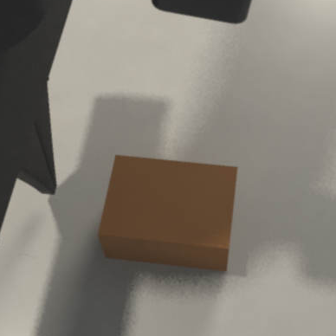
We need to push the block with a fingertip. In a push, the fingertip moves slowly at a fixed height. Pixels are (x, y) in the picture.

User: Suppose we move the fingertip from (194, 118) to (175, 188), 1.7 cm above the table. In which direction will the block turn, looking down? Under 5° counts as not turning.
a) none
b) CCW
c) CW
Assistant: a
